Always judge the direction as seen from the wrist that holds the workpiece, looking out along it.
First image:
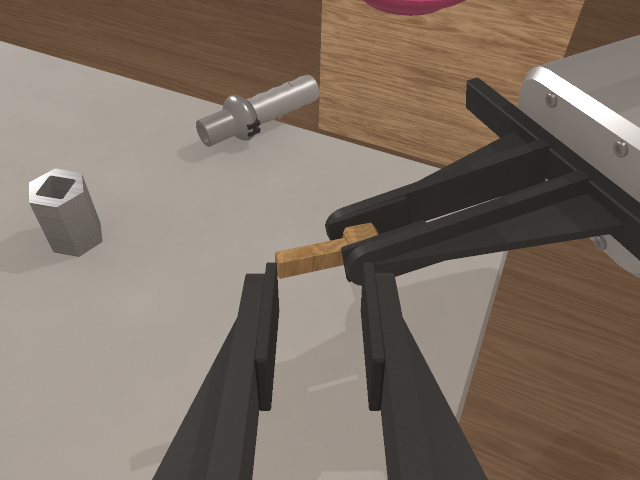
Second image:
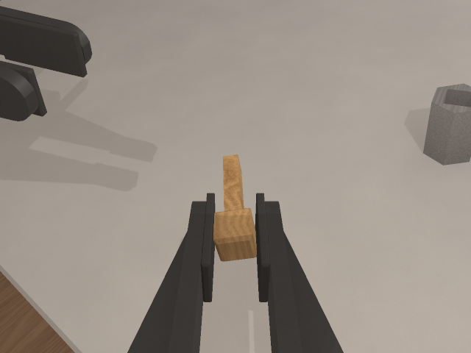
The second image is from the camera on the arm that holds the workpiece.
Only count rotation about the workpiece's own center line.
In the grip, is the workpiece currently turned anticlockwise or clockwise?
anticlockwise

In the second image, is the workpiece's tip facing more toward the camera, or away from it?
away
